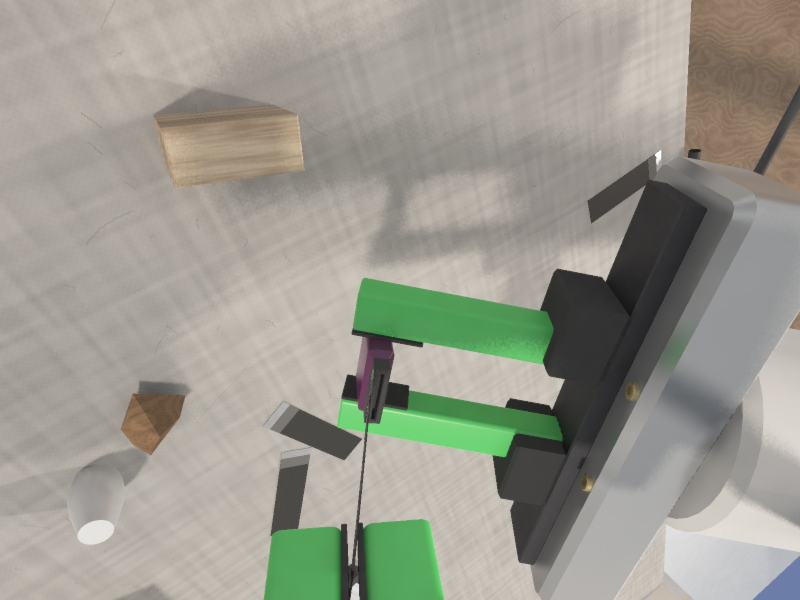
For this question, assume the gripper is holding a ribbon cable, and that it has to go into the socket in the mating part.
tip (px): (370, 392)
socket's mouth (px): (377, 398)
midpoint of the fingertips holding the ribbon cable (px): (352, 542)
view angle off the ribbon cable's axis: 38.9 deg
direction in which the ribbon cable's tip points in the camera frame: [0.01, -0.47, 0.88]
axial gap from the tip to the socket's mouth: 1.1 mm
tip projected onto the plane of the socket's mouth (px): (370, 389)
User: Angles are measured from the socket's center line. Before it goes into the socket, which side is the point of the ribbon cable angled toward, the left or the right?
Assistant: It's angled toward the right.
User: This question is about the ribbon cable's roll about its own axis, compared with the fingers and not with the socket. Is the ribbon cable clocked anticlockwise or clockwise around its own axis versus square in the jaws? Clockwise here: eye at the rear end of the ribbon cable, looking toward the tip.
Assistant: clockwise
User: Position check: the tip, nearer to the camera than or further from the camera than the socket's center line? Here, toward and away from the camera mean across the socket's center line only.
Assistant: nearer
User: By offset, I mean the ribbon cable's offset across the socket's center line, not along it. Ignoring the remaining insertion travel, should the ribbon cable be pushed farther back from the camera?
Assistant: Yes.
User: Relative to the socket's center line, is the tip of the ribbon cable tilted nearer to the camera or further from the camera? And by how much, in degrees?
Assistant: 1.5 deg further
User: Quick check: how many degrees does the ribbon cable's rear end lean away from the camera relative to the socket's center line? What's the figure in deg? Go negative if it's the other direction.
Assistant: -1.5
